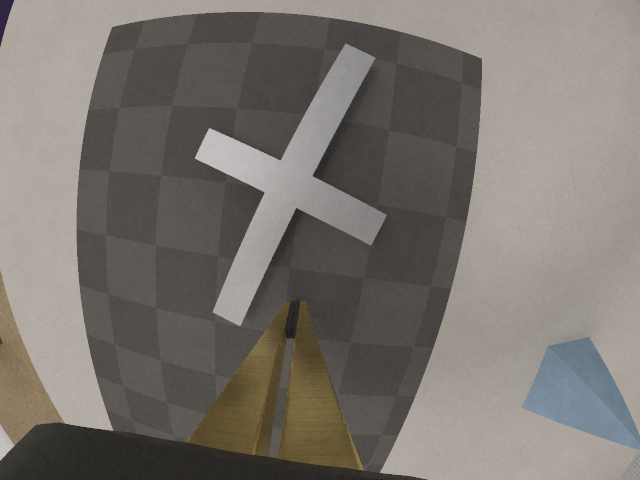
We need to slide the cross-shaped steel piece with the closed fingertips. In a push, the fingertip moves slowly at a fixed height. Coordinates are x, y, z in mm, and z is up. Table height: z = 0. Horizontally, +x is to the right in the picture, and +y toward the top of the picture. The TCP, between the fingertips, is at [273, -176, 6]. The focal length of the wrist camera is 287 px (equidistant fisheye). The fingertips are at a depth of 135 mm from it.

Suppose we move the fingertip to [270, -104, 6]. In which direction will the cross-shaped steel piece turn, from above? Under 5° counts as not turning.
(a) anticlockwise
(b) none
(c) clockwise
b
